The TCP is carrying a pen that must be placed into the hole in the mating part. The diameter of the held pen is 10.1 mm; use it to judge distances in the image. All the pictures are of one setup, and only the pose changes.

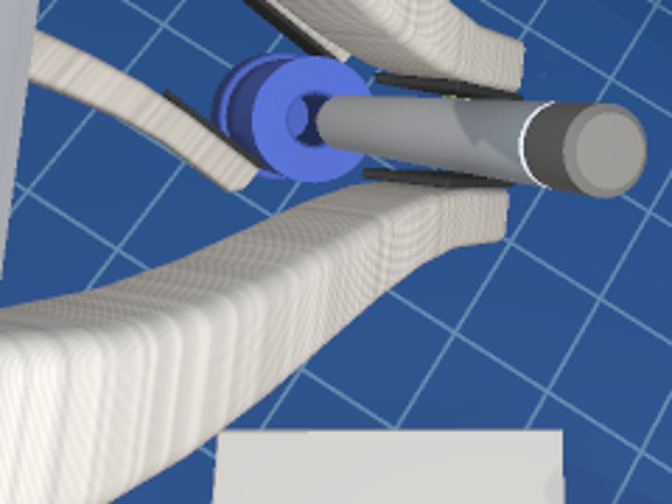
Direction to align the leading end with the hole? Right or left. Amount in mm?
0.0 mm

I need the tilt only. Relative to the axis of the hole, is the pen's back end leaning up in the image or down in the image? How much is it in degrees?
0°

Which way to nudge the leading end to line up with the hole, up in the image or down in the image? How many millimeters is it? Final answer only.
0.0 mm
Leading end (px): (316, 119)

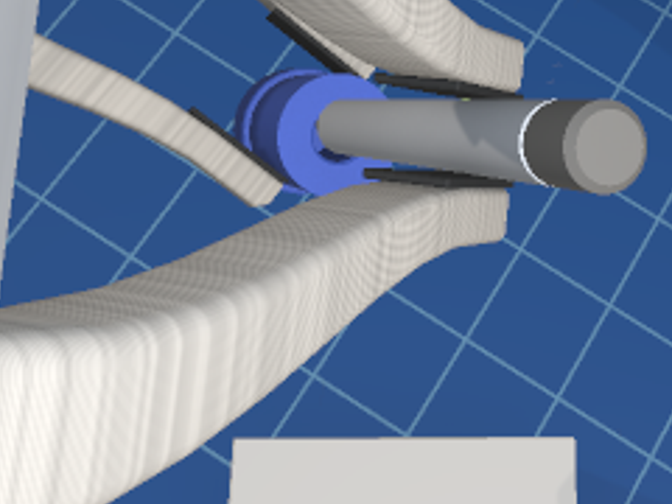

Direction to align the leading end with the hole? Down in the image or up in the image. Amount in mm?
1.7 mm down

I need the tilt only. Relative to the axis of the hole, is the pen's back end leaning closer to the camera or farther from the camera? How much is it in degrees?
0°

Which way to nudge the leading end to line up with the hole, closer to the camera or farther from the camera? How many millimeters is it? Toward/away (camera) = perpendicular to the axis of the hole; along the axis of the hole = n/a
5.5 mm farther
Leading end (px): (316, 124)

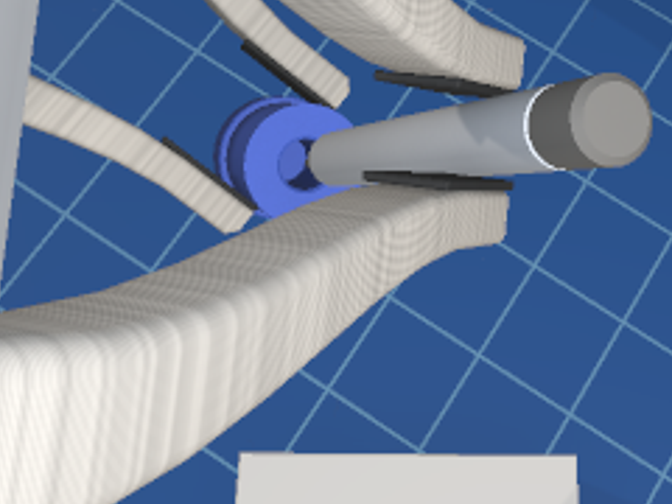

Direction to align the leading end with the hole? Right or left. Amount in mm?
2.0 mm right

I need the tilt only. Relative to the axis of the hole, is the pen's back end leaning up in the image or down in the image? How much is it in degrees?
5° up

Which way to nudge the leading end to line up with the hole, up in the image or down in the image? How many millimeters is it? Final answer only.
0.9 mm down
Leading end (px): (306, 163)

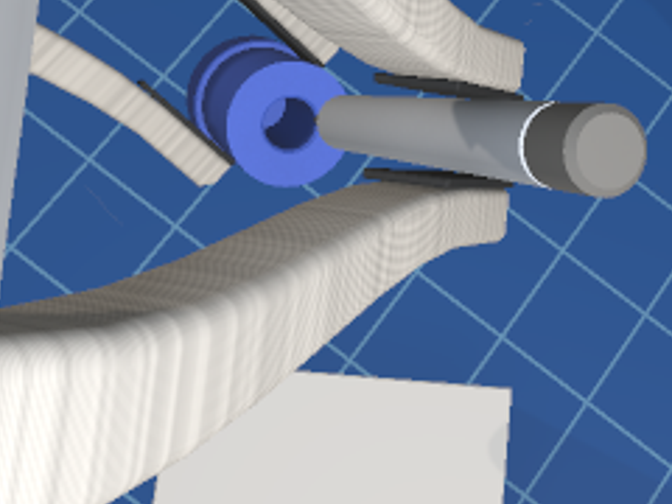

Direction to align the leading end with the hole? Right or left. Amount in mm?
4.9 mm left

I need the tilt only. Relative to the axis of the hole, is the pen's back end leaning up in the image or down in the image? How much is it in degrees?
7° up

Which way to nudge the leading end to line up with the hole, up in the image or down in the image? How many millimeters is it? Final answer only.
0.8 mm down
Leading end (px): (316, 119)
